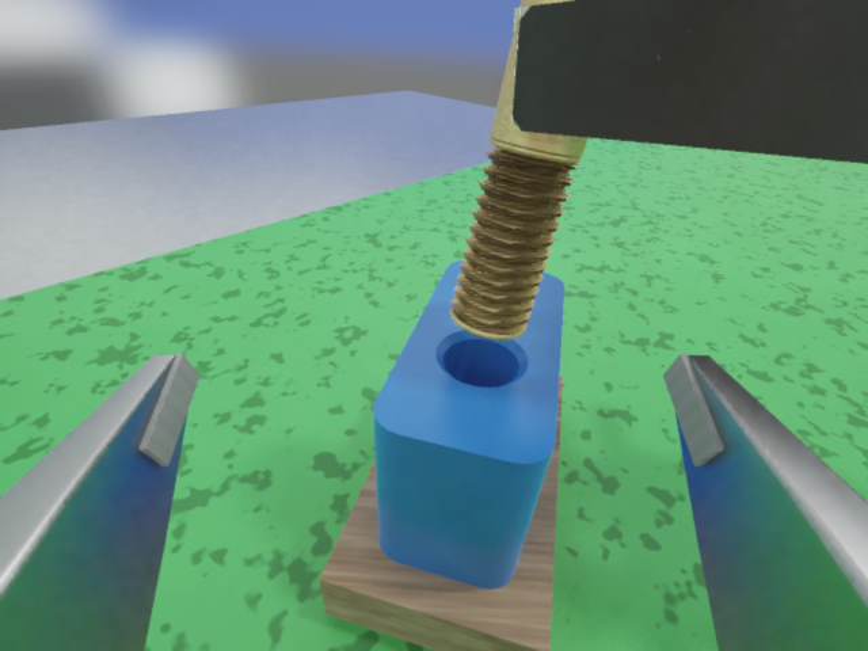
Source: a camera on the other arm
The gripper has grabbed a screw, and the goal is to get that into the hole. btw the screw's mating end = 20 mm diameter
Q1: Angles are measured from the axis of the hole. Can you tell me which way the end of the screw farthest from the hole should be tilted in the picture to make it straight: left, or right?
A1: Left
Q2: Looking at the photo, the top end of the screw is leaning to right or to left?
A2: right
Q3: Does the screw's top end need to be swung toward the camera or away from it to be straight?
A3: The top end needs to be swung toward the camera.
